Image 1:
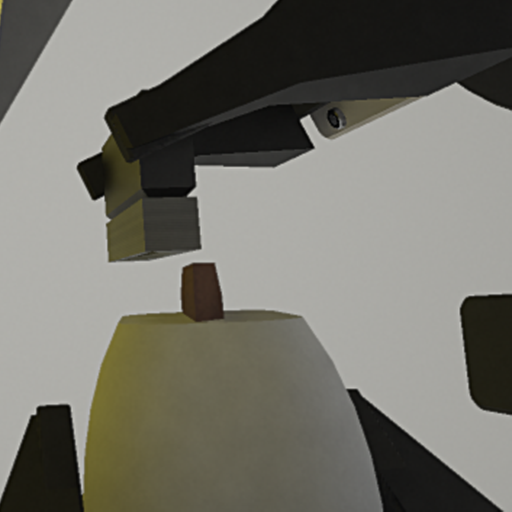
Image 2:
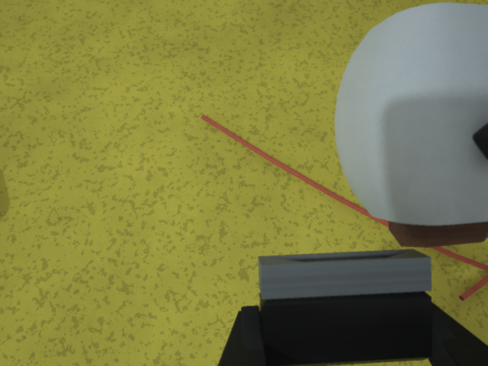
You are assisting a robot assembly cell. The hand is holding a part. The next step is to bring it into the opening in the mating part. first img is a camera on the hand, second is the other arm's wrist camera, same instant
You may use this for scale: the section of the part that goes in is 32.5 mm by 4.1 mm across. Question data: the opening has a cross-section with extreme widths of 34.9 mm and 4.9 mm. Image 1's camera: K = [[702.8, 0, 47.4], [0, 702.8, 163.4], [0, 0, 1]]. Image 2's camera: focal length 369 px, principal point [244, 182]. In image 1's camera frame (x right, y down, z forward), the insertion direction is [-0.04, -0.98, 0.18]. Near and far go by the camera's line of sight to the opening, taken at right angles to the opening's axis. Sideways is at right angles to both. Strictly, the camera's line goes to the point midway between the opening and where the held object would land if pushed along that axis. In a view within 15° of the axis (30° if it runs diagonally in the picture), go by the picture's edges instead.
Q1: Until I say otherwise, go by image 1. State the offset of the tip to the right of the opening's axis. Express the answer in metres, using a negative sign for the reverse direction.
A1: 0.0082
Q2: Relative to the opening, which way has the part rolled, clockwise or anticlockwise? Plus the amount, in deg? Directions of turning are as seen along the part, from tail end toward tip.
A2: anticlockwise, 11°
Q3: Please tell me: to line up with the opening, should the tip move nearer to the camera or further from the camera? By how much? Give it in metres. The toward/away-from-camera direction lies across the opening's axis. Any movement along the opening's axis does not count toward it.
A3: further, 0.0265 m
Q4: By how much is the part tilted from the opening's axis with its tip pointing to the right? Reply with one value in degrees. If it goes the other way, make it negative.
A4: 0
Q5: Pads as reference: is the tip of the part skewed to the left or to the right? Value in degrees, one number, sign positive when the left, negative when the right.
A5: 0
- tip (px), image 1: [198, 264]
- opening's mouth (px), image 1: [147, 256]
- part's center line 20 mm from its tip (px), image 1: [209, 404]
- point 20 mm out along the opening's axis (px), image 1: [155, 366]
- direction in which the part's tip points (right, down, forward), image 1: [-0.04, -0.98, 0.18]
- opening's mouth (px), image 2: [341, 256]
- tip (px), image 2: [450, 243]
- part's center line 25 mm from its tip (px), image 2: [449, 145]
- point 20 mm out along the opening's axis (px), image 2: [339, 179]
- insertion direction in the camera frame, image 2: [0.04, 1.00, 0.05]
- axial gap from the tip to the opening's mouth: 0.0026 m
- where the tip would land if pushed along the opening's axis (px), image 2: [450, 253]
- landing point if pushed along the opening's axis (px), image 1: [196, 247]
